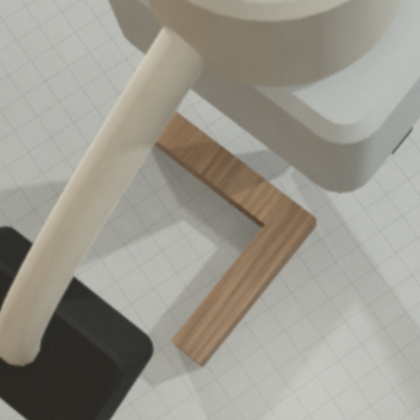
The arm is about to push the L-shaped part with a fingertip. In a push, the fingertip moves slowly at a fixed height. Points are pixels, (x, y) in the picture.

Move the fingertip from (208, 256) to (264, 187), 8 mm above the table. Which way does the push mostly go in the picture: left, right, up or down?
up

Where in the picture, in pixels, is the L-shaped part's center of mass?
(230, 227)

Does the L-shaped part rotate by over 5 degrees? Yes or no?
No
